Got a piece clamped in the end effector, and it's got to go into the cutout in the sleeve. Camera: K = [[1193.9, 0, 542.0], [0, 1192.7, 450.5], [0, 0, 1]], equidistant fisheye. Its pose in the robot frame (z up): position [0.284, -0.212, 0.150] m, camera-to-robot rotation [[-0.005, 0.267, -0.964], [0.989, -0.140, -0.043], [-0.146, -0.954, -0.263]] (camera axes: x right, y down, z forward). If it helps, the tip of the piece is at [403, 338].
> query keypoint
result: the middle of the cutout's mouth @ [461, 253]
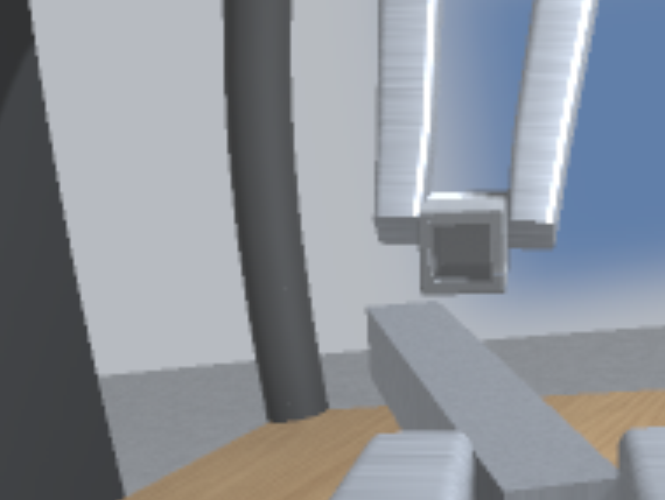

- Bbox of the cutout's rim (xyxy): [431, 223, 491, 282]
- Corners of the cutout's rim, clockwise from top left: [431, 225], [489, 223], [491, 280], [433, 282]
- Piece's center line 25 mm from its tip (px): [438, 382]
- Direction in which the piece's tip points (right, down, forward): [-0.28, -0.30, 0.91]
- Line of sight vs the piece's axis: 16°
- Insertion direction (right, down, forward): [0.00, -0.32, 0.95]
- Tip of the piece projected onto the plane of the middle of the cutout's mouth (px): [432, 275]
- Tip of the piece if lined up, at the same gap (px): [440, 310]
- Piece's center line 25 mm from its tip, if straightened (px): [381, 387]

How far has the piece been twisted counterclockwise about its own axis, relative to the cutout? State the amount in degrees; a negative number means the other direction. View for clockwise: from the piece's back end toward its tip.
0

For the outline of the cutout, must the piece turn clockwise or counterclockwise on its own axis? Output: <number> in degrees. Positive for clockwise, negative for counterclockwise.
0

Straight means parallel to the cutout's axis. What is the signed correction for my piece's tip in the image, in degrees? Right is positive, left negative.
16°

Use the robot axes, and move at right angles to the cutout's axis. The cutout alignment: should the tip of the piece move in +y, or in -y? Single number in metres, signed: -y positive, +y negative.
-0.006

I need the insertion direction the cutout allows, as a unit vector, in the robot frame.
[-1.00, 0.00, 0.06]

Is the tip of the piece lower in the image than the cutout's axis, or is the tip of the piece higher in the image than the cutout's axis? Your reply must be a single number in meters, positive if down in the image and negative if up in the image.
0.004

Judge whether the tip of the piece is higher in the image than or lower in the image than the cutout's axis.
Lower

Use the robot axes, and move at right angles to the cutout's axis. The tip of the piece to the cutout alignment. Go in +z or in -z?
+z

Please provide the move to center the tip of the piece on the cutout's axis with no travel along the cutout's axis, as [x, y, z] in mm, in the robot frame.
[0.2, 5.7, 3.2]

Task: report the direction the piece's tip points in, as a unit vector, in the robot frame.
[-0.96, -0.27, 0.09]

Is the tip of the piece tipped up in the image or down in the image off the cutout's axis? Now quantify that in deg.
1° down

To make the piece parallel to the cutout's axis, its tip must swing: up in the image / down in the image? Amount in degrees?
1° up
